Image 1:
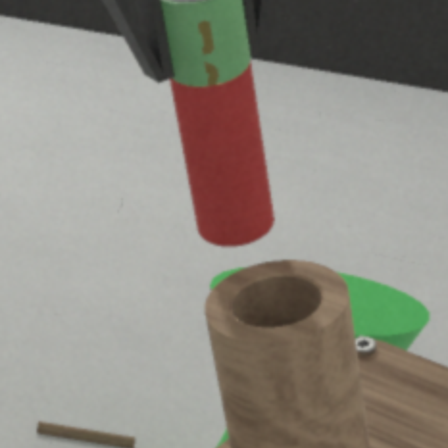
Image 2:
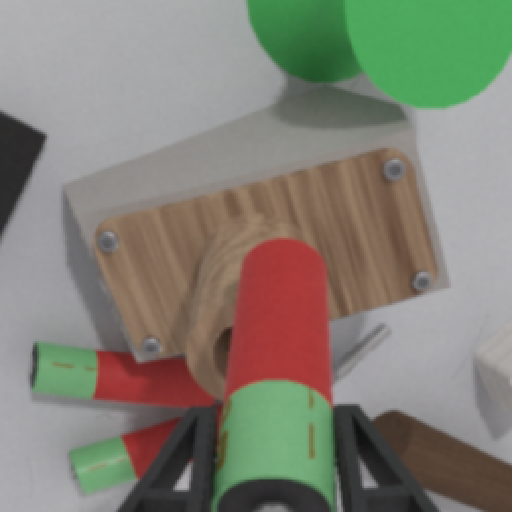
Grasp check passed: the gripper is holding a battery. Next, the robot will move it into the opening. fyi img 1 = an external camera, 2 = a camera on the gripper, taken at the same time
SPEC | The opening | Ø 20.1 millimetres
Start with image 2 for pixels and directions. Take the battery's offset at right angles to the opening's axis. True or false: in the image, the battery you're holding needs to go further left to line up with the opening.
True
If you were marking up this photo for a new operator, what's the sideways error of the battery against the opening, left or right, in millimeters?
Right, 6.4 mm
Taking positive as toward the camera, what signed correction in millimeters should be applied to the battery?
-26.0 mm
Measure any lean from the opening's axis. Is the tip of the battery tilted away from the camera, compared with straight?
No
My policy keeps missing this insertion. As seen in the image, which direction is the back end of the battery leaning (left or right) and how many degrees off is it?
Left, 2 degrees
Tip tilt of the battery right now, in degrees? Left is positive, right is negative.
-2°
